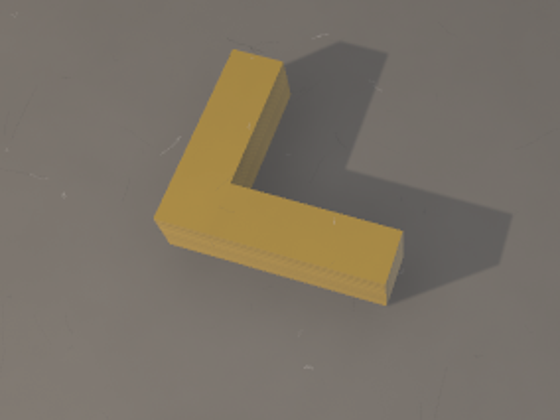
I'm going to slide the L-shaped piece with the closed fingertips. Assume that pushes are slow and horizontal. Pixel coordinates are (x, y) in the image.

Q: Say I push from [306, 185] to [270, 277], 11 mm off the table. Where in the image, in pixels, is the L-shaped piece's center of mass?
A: [264, 193]

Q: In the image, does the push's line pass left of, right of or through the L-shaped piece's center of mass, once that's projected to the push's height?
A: Right of it

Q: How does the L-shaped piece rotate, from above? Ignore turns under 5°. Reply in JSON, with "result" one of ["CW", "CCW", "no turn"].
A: {"result": "CW"}
